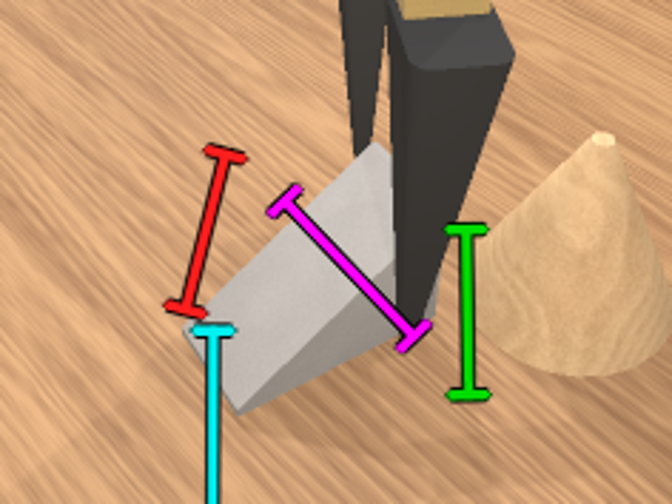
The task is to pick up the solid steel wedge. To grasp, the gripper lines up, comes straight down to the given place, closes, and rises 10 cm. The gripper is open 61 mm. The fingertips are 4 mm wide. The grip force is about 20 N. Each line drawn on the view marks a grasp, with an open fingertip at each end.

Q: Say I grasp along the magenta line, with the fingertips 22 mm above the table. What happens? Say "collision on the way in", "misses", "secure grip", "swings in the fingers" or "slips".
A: secure grip
